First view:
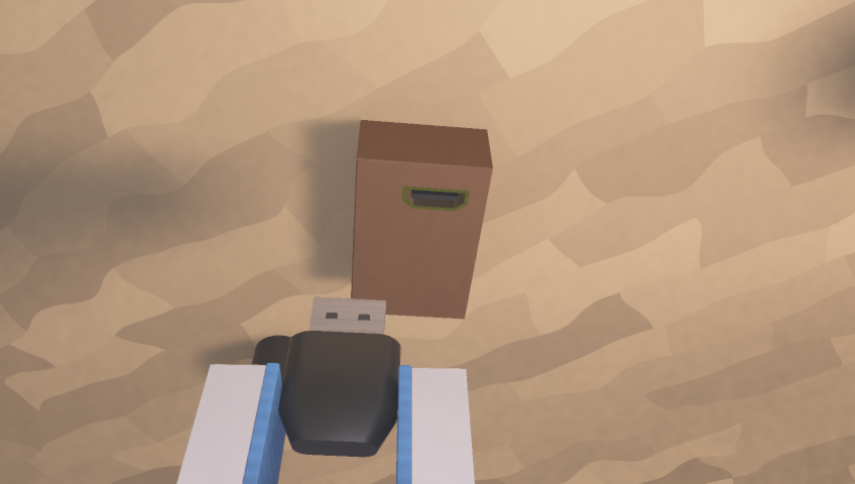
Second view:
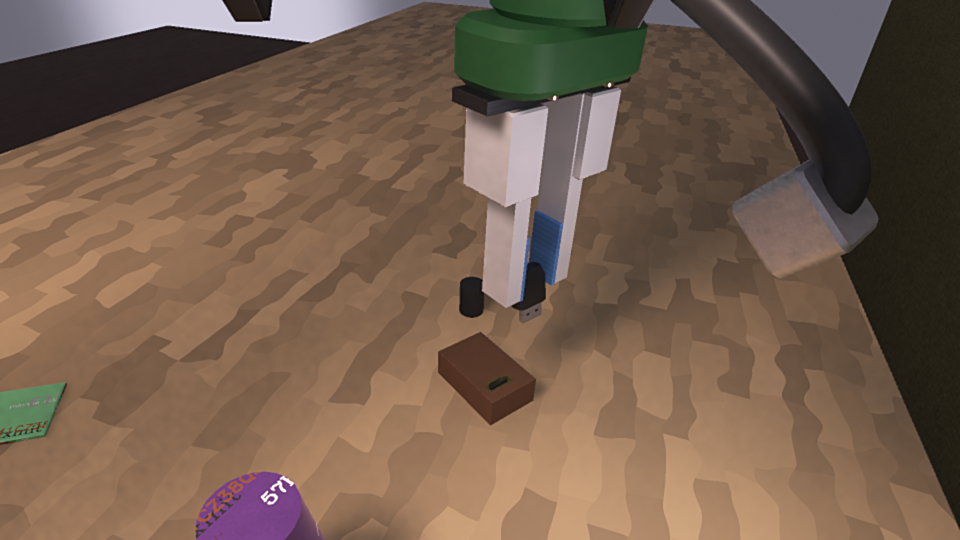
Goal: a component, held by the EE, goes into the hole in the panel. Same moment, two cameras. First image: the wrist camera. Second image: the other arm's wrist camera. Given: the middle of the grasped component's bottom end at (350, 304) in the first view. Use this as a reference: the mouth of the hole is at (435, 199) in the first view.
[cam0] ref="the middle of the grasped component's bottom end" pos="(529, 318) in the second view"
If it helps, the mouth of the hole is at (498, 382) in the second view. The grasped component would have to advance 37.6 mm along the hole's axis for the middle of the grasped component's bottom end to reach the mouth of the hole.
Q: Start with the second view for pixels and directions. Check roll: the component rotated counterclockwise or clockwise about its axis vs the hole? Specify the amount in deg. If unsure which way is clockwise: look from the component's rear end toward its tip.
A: counterclockwise, 3 degrees
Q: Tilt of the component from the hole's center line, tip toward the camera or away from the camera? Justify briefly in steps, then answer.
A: Tip at (529, 318)
20 mm back along its center line: (528, 283)
If it were straight, that would be at (532, 287)
The difference has a component of 3.5 px away from the camera
At about 1.1 px/mm, that's 3.5 / 1.1 = 3.2 mm
Its rear end leans asin(3.2 / 20) = 9° that way, so its tip points toward the camera
Answer: toward
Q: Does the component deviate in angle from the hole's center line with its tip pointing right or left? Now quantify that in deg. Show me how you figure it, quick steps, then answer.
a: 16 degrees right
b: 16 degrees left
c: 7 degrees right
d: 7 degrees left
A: Tip at (529, 318)
20 mm back along its center line: (528, 283)
If it were straight, that would be at (532, 287)
The difference has a component of 4.8 px left
At about 1.95 px/mm, that's 4.8 / 1.95 = 2.5 mm
Its rear end leans asin(2.5 / 20) = 7° that way, so its tip points right
Answer: c
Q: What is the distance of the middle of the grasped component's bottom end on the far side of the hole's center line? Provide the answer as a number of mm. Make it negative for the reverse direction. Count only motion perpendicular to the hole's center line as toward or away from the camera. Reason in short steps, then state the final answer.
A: The second view: tip at (529, 318), hole at (498, 382)
The first view: tip at (350, 304), hole at (435, 199)
Let g be the gap along the axis, d the offset away from the second view's camera, and s the offset to the right in the second view
s ≈ 13.1 mm
In the second view it looks 35.0 mm out along the axis: 0.72 g + 0.7 d - 0.02 s = 35.0
In the first view it looks -17.4 mm across the axis (right is positive): -0.79 d - 0.61 s = -17.4
Solving: g = 37.4 mm, d = 11.9 mm
Answer: 11.9
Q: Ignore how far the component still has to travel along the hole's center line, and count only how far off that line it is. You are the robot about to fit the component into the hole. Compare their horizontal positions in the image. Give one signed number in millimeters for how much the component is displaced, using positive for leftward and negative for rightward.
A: -13.1 mm
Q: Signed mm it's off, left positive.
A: -13.1 mm
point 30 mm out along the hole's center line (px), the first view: (438, 285)
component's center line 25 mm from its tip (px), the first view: (337, 423)
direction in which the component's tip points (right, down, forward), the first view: [0.03, -0.78, 0.62]
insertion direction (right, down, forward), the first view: [-0.02, -0.65, 0.76]
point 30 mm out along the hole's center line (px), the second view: (502, 340)
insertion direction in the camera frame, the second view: [-0.04, 0.84, 0.55]
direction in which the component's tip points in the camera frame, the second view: [0.06, 0.92, 0.40]
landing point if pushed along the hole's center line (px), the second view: (523, 370)
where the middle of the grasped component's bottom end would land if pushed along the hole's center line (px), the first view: (360, 191)
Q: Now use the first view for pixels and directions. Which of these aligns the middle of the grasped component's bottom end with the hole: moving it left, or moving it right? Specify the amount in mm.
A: right, 17.6 mm
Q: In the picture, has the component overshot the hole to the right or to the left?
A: It has overshot to the left.
